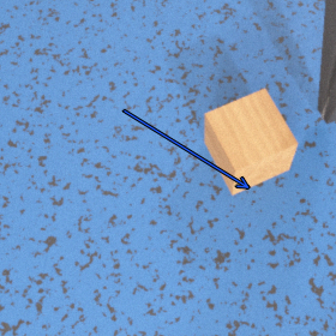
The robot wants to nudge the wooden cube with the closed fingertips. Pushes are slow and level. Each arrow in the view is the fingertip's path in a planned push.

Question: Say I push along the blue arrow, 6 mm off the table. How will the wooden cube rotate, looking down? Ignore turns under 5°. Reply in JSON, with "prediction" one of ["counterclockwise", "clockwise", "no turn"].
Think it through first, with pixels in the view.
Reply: The push goes from [124, 110] to [247, 187].
In the view, it goes mostly right.
The center of mass is at [248, 142]. Projected to the push's height, it's at [247, 150].
The push's line passes below the center of mass.
Pushing right, below the center of mass, turns it counterclockwise.
Answer: {"prediction": "counterclockwise"}
